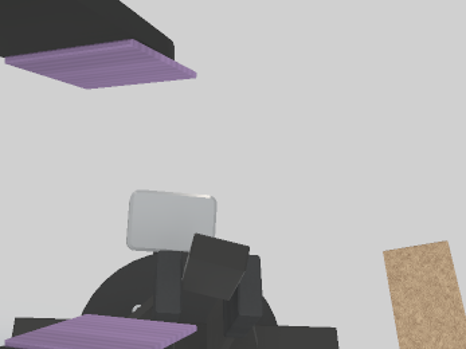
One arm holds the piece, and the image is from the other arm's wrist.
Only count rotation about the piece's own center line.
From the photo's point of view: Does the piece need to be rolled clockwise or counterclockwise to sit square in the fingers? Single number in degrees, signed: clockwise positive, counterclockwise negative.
-12
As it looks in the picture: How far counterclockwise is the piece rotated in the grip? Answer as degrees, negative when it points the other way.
-12
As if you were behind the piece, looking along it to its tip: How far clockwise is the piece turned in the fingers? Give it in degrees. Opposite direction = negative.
-12
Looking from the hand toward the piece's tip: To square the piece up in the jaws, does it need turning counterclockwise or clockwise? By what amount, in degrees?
clockwise, 12 degrees
